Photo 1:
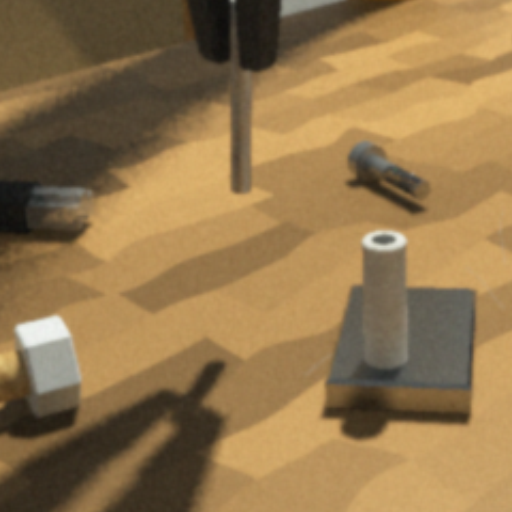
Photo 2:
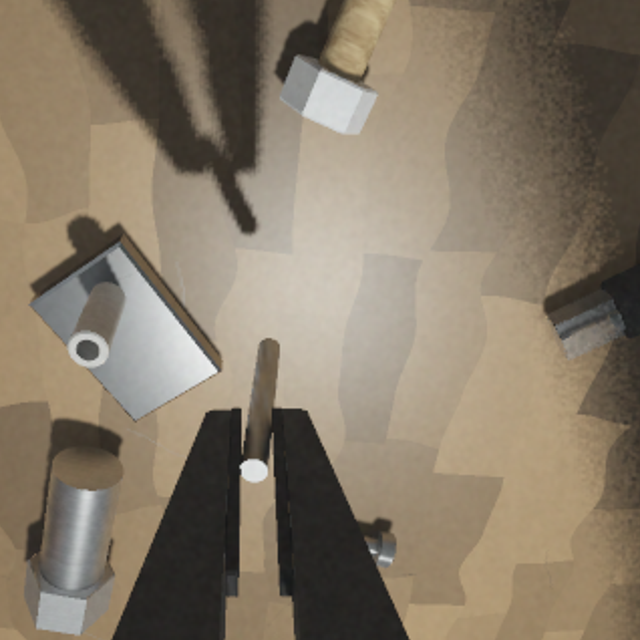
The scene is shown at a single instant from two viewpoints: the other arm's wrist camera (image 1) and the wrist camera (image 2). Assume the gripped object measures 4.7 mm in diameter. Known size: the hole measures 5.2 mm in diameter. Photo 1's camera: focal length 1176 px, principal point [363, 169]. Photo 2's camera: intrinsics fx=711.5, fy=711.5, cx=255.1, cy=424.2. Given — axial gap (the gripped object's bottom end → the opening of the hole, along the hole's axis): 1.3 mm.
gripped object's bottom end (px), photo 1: [240, 189]
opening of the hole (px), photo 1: [384, 239]
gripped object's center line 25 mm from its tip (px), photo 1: [241, 82]
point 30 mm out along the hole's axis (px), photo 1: [381, 96]
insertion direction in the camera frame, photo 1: [0.02, 0.93, 0.37]
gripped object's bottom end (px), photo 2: [269, 348]
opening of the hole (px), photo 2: [87, 350]
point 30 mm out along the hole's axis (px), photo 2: [57, 428]
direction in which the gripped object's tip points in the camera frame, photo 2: [0.08, -0.56, 0.82]
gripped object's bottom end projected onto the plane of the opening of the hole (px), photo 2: [269, 345]
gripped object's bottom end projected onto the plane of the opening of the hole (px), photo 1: [241, 194]

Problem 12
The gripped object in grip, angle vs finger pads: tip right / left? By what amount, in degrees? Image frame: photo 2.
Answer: right, 5 degrees

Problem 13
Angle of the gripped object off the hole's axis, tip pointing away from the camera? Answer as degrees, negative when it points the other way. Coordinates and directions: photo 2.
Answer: -1

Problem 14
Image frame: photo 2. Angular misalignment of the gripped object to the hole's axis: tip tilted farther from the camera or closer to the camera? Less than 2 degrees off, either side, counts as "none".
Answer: none

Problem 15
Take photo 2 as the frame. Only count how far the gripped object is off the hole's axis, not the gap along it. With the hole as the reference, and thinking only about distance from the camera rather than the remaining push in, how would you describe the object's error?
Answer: Closer to the camera than the target

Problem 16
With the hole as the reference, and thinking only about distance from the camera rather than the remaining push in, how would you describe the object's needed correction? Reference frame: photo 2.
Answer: Further from the camera

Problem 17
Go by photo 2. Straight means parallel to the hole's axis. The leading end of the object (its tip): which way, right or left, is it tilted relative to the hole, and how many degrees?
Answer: Right, 5°

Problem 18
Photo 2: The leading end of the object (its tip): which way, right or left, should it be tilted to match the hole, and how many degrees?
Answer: Left, 5°

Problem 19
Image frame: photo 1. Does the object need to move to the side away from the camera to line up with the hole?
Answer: No

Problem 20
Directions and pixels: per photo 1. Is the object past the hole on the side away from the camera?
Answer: Yes
